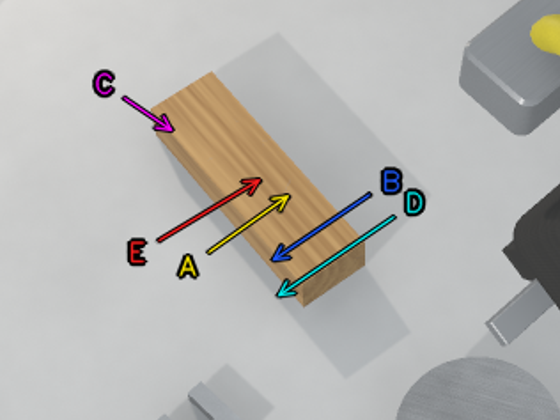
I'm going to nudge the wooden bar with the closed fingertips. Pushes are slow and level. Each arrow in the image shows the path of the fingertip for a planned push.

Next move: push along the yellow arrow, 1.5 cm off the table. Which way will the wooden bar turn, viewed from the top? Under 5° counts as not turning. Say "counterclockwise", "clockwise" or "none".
counterclockwise
